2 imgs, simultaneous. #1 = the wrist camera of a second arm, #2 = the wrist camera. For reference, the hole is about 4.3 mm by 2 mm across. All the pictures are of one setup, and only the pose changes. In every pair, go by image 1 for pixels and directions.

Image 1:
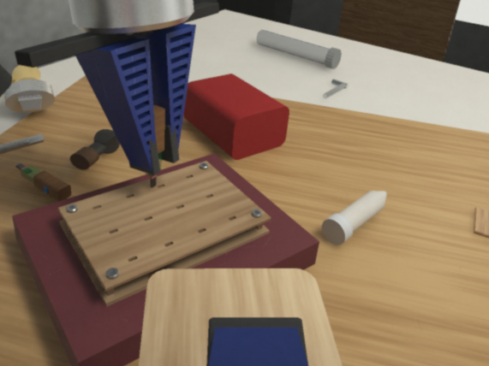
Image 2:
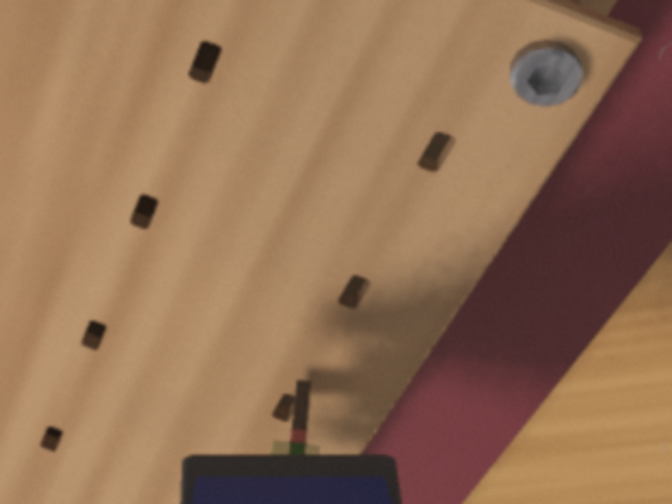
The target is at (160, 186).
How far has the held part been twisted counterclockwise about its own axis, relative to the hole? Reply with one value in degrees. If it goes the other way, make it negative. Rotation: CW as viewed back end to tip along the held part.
+19
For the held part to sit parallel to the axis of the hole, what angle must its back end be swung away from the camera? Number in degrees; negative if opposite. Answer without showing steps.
-3
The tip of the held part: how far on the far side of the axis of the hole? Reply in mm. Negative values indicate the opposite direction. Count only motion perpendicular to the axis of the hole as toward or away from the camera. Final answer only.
-1.8

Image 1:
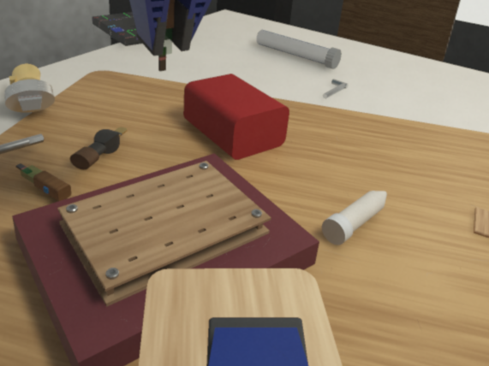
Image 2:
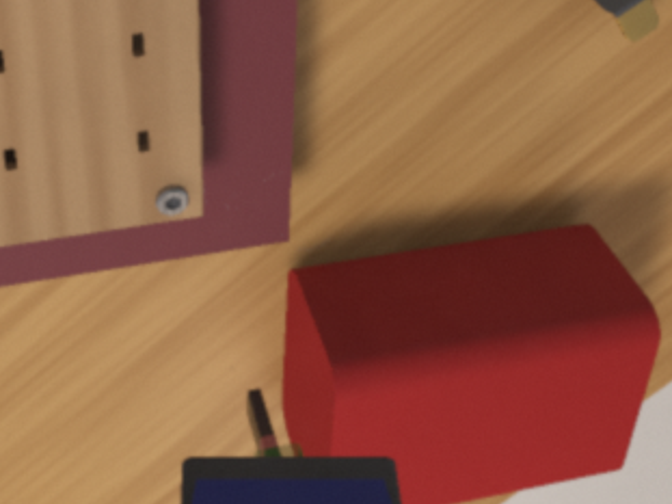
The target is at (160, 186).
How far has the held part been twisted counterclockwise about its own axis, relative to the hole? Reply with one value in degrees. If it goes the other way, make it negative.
0
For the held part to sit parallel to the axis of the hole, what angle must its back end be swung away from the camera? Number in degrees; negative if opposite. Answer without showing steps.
0
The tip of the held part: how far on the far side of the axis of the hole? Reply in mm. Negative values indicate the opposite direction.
+2.1

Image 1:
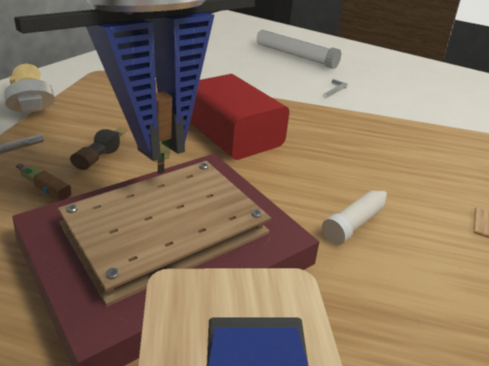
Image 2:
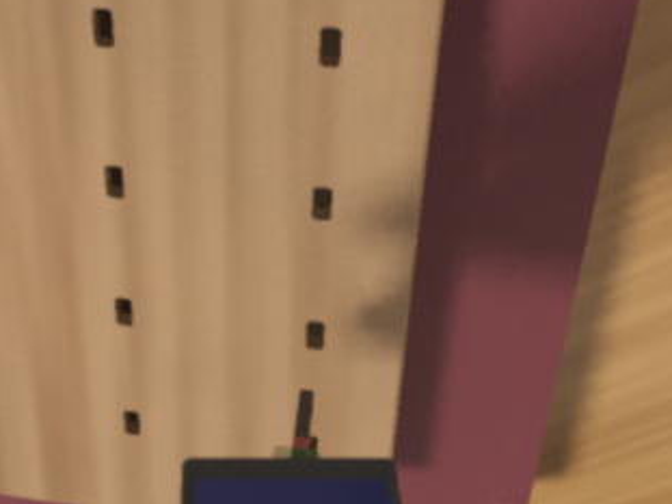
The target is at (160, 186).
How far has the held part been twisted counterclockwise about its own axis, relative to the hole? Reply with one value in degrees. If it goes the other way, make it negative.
0
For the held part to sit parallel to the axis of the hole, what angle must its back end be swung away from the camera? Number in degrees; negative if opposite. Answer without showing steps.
0
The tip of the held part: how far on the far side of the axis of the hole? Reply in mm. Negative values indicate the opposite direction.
0.0

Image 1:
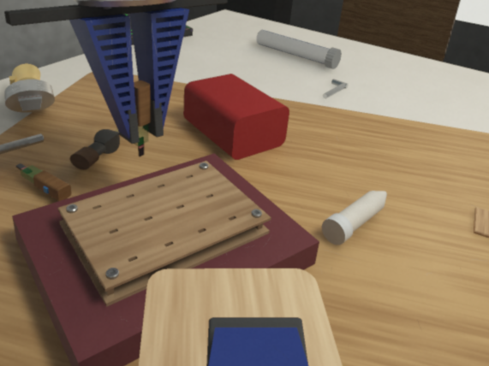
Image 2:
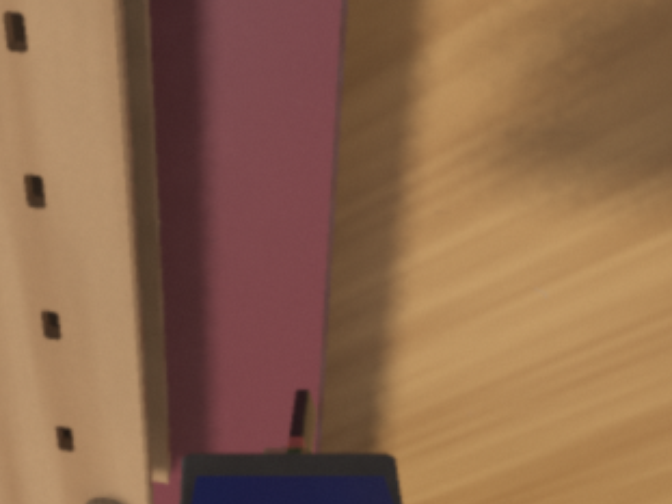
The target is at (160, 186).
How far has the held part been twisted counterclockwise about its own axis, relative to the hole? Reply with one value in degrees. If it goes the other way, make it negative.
+15
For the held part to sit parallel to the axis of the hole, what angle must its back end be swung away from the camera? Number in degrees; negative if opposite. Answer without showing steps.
0
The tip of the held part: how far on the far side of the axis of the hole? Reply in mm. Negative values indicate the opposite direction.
+26.0

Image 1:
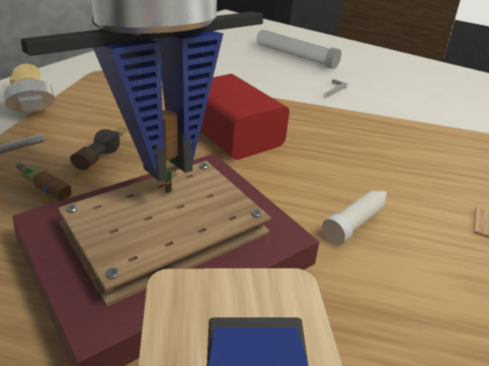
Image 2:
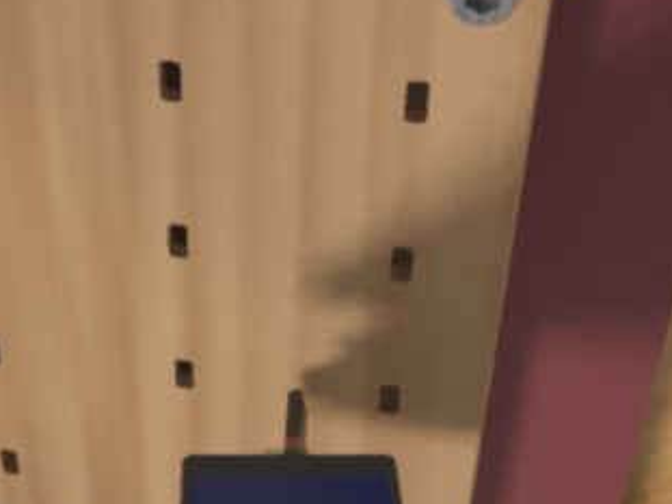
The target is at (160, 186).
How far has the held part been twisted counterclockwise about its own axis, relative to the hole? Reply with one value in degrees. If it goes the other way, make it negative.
+11
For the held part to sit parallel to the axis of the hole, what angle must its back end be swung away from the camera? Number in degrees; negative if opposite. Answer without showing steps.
-3
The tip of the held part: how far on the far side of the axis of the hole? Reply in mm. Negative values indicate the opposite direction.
-8.2
